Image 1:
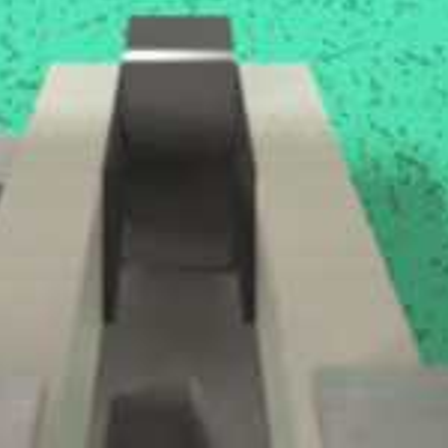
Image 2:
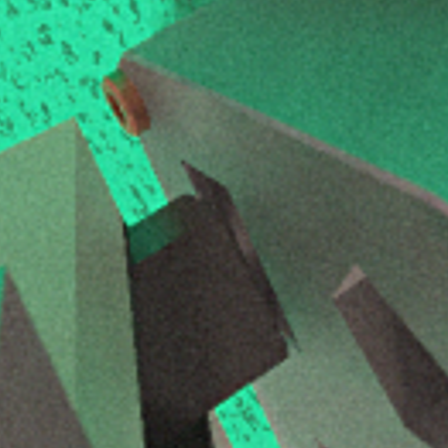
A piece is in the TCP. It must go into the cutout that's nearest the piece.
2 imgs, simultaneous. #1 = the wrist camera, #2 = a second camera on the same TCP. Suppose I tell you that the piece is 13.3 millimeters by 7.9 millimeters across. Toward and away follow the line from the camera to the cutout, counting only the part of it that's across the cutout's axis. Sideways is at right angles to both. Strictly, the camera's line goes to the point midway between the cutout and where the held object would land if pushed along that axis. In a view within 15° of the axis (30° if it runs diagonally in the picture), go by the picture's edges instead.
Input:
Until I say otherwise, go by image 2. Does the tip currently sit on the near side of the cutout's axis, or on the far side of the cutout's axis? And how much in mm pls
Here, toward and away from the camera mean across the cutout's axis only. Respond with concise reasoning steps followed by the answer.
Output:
Image 2: tip at (240, 269), cutout at (239, 253)
Image 1: tip at (179, 243), cutout at (180, 235)
Let g be the gap along the axis, d the offset away from image 2's camera, and s the offset downward in image 2
s ≈ 1.1 mm
In image 2 it looks 0.6 mm out along the axis: 0.97 g + 0.23 d = 0.6
In image 1 it looks -0.9 mm out along the axis: 0.67 g + 0.69 d - 0.29 s = -0.9
Solving: g = 1.1 mm, d = -1.9 mm
So: 1.9 mm to the near side

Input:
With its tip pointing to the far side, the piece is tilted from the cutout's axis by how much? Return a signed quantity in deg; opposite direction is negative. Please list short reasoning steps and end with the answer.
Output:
If it were straight, the piece would be seen about 77° from end-on
It's seen about 77° from end-on
Its rear end leans 77 - 77 = 0°
So: 0

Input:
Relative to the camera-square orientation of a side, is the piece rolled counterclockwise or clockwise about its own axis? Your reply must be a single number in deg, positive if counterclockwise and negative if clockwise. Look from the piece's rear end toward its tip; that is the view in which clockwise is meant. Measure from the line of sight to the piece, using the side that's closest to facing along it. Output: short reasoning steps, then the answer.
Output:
Across its tip, its midline runs from (208, 203) to (271, 334)
Square to the camera, that would run from (201, 203) to (280, 338)
So it's rolled about 23° clockwise
So: -23

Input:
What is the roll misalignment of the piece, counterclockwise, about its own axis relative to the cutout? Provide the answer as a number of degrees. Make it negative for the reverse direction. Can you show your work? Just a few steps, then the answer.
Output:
Across its tip, its midline runs from (208, 203) to (271, 334)
Matched to the cutout, that would run from (210, 205) to (269, 333)
So it's rolled about 4° counterclockwise
So: 4
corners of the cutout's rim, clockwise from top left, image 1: (130, 203), (236, 209), (235, 270), (121, 264)
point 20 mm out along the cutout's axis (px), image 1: (180, 117)
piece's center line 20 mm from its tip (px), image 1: (179, 123)
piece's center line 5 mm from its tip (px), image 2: (190, 301)
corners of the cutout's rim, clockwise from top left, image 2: (182, 162), (227, 190), (300, 351), (250, 311)
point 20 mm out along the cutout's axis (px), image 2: (39, 382)
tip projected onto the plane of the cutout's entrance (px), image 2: (250, 262)
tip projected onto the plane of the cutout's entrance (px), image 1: (179, 249)
